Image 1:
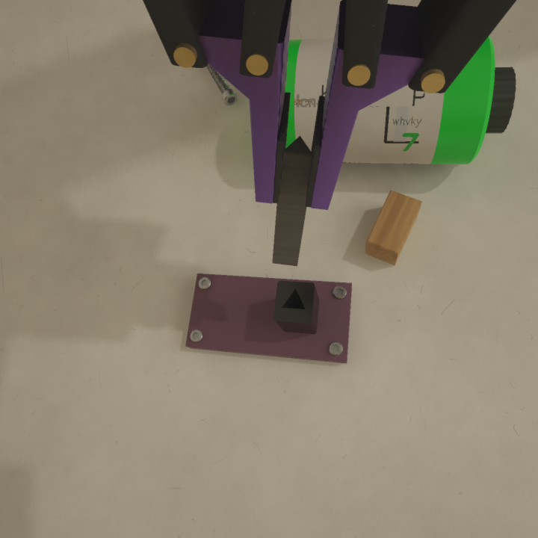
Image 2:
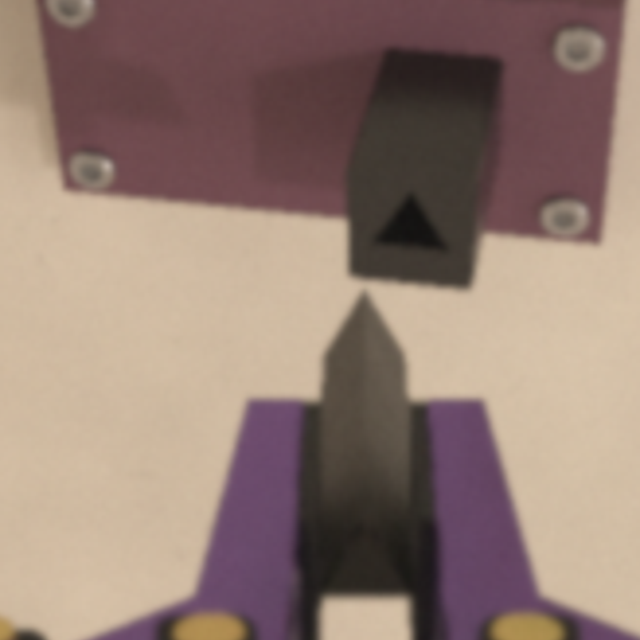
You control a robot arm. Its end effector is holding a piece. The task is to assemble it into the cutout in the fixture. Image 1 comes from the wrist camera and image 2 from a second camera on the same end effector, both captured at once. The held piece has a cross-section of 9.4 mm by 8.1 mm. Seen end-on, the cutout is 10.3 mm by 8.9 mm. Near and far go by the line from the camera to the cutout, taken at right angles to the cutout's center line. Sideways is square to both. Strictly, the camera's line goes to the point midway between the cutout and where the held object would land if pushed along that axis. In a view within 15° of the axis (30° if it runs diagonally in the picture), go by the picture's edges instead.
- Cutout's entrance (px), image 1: (294, 301)
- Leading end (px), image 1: (285, 259)
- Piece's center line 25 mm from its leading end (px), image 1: (290, 215)
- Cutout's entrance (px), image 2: (410, 228)
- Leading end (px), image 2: (364, 331)
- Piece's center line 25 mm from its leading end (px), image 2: (365, 427)
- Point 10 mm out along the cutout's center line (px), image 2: (397, 277)
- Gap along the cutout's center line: 31 mm
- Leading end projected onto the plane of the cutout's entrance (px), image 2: (408, 170)
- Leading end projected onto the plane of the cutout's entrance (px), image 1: (295, 281)

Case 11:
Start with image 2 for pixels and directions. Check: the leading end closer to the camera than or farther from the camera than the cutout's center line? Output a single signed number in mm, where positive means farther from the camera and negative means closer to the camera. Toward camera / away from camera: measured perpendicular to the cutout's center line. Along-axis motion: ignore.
-9

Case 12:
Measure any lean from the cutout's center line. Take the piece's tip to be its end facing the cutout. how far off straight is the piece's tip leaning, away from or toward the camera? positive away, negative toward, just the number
+20°

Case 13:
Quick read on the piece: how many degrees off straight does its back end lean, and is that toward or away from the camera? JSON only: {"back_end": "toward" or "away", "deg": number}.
{"back_end": "toward", "deg": 20}

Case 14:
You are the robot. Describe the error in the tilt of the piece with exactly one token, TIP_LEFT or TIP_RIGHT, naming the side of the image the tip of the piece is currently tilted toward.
TIP_LEFT

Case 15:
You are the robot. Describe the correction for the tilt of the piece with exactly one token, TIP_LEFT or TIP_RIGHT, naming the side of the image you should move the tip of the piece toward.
TIP_RIGHT

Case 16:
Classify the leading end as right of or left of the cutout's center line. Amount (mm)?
2 mm left

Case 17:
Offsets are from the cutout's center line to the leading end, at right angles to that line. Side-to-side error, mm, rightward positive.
-2 mm

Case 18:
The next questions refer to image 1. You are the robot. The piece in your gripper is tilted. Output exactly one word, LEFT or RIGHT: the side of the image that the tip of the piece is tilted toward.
LEFT

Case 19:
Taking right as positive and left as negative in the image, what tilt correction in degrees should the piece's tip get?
18°
